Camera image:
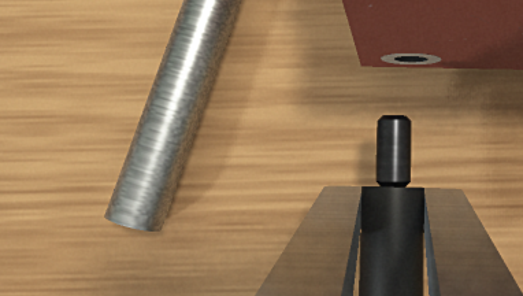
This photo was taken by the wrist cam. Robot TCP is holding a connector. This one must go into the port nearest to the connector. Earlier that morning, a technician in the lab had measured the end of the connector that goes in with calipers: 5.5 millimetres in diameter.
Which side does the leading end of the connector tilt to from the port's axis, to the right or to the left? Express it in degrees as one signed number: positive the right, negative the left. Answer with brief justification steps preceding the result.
Leading end at (394, 116)
20 mm back along its center line: (391, 247)
If it were straight, that would be at (391, 247)
The difference has a component of 0.0 px to the left
At about 6.55 px/mm, that's 0.0 / 6.55 = 0.0 mm
Its back end leans asin(0.0 / 20) = 0° that way
Answer: 0
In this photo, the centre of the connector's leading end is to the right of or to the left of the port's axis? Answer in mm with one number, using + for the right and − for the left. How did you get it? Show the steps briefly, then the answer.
Leading end at (394, 116), port at (411, 59)
Gap along the axis ≈ 10.0 mm
Pushed straight in, it lands at (395, 54)
Its miss has a component of 15.5 px to the left
Scale that way ≈ 6.08 px/mm
Offset = 15.5 / 6.08 = 2.5 mm
Answer: -2.5
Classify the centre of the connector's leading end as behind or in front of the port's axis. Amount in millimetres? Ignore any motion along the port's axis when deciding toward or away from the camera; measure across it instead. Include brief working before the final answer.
Leading end at (394, 116), port at (411, 59)
Gap along the axis ≈ 10.0 mm
Pushed straight in, it lands at (395, 54)
Its miss has a component of 4.4 px toward the viewer
Scale that way ≈ 1.15 px/mm
Offset = 4.4 / 1.15 = 3.8 mm
Answer: In front, 3.8 mm
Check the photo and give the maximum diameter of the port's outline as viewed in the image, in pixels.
34 px
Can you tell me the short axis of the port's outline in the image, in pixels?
6 px
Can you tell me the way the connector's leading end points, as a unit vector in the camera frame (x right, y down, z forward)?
[0.02, -0.98, 0.19]
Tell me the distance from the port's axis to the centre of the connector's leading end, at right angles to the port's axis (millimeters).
4.6 mm
